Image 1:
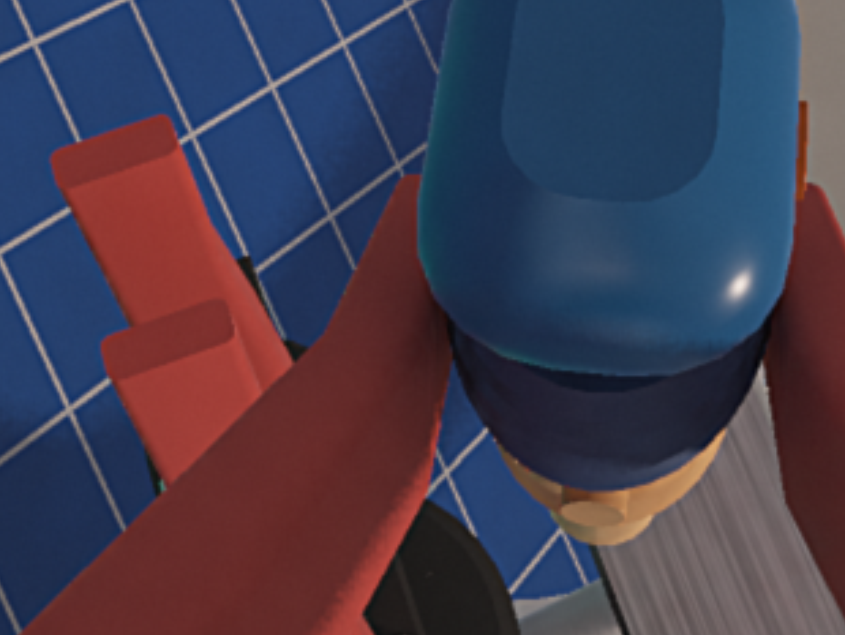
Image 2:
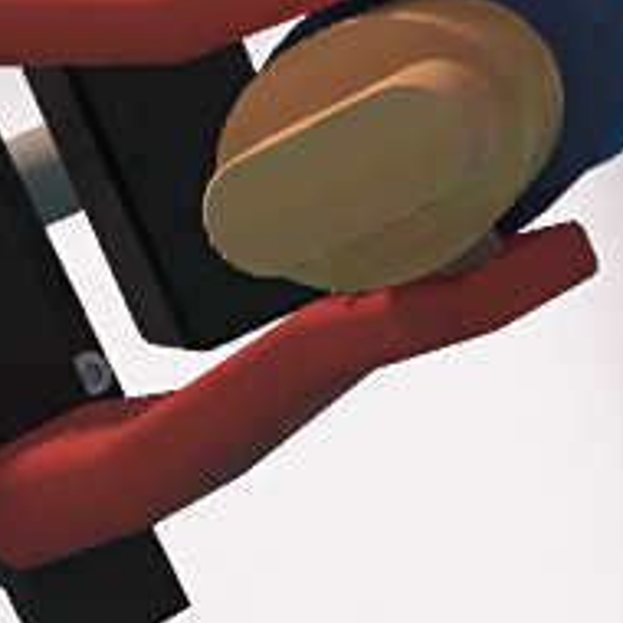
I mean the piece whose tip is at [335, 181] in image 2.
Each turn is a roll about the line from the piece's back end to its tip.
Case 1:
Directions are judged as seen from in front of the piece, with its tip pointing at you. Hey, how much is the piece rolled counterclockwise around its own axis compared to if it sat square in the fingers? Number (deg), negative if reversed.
4
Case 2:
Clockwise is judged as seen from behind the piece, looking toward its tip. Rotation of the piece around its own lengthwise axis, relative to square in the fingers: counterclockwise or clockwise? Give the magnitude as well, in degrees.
4 degrees clockwise
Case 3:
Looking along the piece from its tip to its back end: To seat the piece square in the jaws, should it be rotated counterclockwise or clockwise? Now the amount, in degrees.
4 degrees clockwise
